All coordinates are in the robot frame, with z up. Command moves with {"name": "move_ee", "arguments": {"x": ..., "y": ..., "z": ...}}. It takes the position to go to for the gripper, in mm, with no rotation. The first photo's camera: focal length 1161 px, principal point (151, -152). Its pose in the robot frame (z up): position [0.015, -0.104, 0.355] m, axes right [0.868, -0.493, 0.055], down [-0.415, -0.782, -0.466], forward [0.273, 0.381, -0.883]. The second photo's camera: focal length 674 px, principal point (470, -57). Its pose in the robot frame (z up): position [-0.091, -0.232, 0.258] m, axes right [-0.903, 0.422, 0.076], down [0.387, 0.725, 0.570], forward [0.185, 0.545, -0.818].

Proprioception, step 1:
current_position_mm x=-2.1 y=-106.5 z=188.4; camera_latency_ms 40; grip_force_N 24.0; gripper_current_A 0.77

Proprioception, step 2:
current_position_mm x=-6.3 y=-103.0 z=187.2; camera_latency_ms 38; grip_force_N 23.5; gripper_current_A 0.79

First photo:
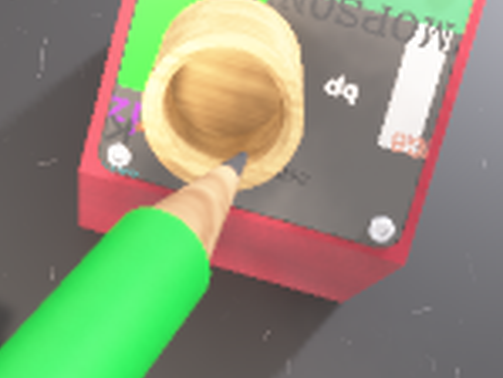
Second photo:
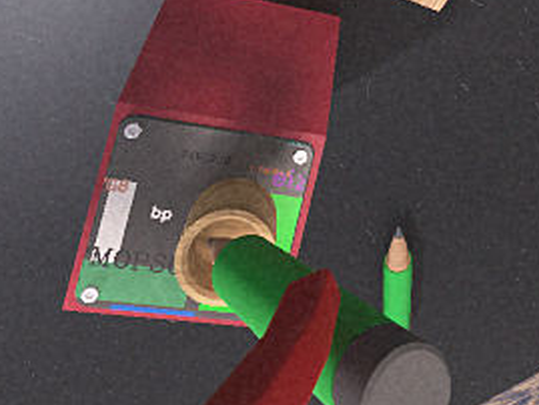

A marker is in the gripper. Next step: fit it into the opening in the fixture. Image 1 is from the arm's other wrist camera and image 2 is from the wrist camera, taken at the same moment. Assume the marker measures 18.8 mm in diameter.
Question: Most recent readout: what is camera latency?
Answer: 38 ms
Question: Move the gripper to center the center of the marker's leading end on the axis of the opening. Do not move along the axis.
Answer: {"name": "move_ee", "arguments": {"x": -7.2, "y": -95.1, "z": 190.8}}
